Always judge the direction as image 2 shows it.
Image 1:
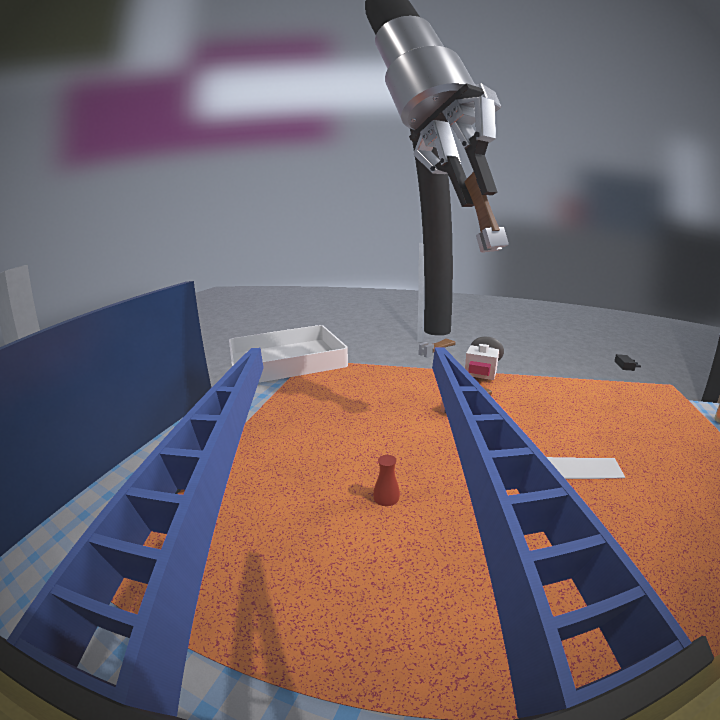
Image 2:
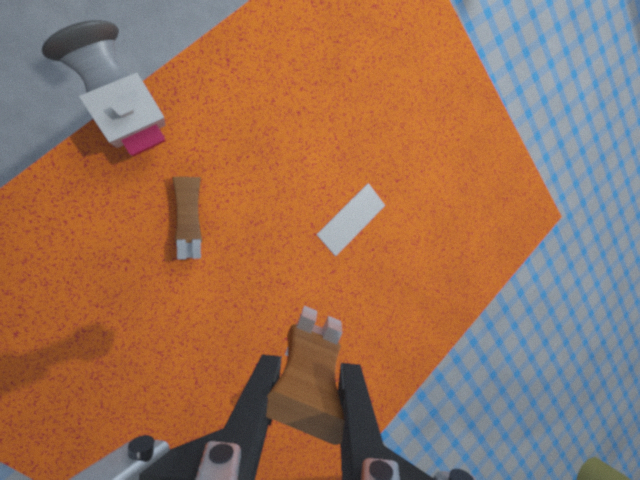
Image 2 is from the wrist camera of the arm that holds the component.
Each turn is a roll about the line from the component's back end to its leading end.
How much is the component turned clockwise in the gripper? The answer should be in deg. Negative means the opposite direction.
17.3
